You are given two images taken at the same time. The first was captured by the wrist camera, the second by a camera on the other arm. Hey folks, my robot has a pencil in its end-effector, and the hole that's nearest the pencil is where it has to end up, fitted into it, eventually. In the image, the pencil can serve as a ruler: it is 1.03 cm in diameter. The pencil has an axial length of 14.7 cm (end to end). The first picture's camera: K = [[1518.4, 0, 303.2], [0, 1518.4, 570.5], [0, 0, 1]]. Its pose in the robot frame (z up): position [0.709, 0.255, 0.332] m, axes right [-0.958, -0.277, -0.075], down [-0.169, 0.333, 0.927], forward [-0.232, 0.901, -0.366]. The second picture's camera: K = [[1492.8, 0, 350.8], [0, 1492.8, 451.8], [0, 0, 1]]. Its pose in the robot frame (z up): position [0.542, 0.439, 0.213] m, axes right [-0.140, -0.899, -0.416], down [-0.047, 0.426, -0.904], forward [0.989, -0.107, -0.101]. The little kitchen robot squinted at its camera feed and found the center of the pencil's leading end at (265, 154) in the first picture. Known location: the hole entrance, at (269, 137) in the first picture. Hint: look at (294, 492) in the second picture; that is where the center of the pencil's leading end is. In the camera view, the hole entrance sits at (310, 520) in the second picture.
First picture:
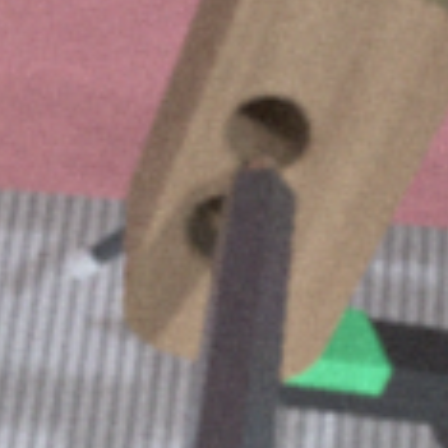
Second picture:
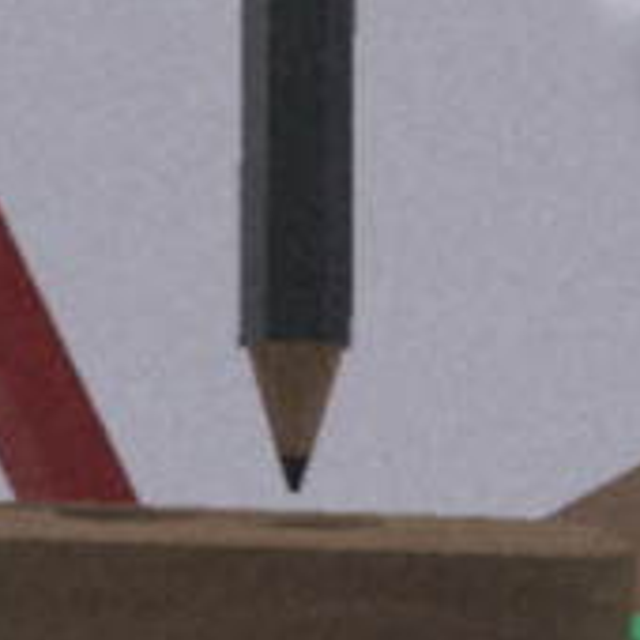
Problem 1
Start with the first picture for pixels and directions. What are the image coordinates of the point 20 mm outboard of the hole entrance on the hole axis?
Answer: (275, 207)
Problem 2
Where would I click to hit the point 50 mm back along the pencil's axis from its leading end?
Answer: (240, 351)
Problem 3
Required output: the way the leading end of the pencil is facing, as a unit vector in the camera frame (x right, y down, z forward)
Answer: [0.04, -0.67, 0.74]
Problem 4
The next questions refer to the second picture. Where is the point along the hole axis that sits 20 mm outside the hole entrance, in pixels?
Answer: (318, 295)
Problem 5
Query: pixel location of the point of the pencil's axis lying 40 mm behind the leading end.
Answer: (298, 50)
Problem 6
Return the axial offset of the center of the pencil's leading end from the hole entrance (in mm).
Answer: 2 mm
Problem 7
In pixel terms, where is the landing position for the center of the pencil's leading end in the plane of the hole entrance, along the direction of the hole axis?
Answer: (293, 520)
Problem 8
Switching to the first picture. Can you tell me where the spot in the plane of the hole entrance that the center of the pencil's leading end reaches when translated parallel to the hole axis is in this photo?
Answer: (264, 146)
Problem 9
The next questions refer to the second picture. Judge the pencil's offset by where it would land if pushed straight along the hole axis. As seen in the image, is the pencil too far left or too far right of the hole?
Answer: Too far left
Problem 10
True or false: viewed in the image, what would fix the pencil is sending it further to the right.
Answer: True
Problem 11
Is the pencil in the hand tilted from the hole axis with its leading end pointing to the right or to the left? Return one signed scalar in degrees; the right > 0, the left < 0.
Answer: +1
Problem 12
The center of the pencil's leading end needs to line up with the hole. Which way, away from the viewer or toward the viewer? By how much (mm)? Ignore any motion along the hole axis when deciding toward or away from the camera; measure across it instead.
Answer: 0 mm
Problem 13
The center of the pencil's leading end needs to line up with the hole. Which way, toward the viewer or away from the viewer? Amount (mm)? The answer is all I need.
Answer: 0 mm
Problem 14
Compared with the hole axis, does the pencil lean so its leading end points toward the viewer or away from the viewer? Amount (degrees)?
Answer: Toward, 6°
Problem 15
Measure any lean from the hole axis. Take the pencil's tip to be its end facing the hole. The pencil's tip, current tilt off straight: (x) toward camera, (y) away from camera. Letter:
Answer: x
